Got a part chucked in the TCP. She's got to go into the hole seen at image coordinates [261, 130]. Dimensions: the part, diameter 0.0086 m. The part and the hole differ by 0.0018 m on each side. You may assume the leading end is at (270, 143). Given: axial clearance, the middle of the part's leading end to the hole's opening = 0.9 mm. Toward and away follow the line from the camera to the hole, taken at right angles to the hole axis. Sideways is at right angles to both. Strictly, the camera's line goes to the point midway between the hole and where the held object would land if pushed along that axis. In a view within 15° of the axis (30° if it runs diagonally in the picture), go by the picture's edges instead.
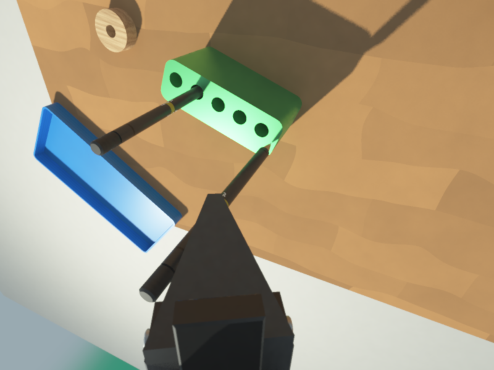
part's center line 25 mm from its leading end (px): (258, 158)
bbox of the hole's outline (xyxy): [254, 122, 268, 137]
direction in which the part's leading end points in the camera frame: [0.41, -0.53, 0.74]
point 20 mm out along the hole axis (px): (251, 140)
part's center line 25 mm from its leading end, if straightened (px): (259, 157)
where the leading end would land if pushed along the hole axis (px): (271, 142)
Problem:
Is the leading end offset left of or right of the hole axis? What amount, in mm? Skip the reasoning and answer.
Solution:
12.3 mm right
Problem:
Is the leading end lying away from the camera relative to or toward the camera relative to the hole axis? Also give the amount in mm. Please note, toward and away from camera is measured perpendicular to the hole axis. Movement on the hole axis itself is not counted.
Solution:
3.0 mm away
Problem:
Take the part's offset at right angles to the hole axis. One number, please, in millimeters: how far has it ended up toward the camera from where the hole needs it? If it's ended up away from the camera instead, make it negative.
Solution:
-3.0 mm
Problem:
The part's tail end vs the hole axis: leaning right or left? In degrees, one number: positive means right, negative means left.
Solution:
-1
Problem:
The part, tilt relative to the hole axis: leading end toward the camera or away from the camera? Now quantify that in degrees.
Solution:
1 degree toward
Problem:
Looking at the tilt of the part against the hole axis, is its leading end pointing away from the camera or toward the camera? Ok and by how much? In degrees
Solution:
1 degree toward
